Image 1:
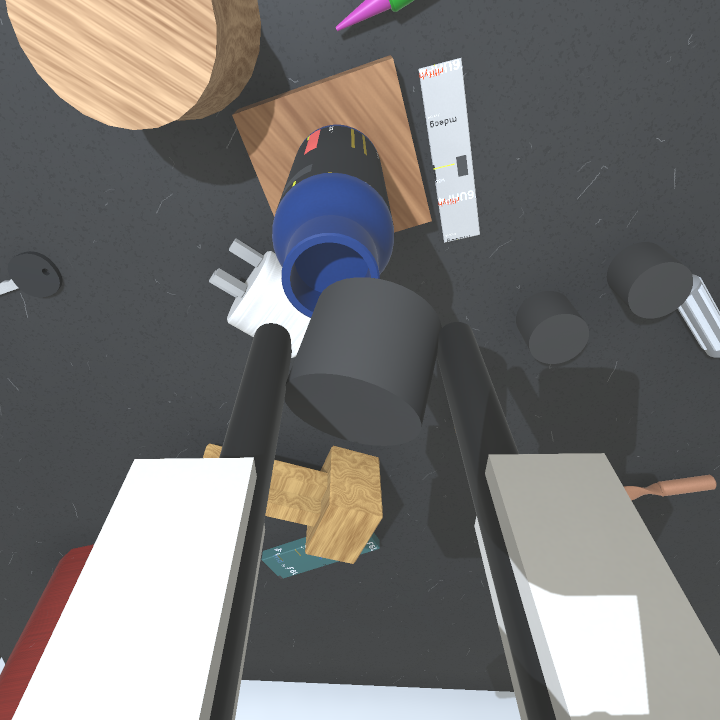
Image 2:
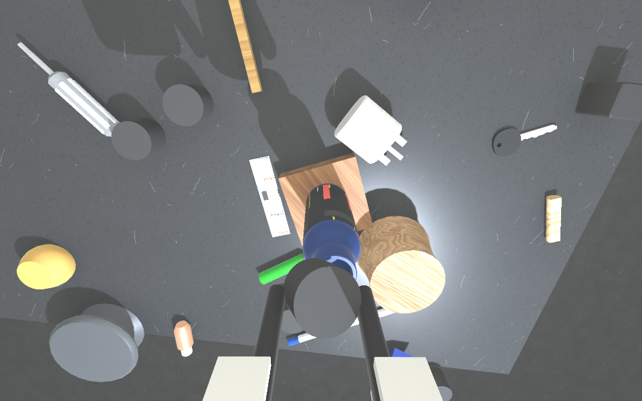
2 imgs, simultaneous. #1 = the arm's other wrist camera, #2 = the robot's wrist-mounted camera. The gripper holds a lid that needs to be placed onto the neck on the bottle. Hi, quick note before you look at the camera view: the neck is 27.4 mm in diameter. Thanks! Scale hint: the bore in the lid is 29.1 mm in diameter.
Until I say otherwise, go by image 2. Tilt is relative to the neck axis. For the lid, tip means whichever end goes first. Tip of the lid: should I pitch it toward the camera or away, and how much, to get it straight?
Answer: Toward, 22.3°
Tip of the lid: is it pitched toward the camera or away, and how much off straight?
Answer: Away, 22.3°
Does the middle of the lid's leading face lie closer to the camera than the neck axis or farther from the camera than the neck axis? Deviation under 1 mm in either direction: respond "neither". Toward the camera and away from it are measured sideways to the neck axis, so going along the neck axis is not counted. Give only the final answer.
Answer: closer
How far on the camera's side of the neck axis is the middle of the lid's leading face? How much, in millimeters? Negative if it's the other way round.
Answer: 4
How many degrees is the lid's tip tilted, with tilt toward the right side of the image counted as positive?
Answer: -16.8°
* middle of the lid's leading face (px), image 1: x=378, y=320
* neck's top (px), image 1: x=330, y=280
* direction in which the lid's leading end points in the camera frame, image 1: [0.25, -0.81, 0.53]
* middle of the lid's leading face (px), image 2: x=312, y=288
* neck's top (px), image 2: x=334, y=275
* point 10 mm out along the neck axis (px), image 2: x=335, y=285
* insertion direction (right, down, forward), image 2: [-0.02, -0.36, 0.93]
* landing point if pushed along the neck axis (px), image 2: x=313, y=270
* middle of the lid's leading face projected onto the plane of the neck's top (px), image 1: x=375, y=290
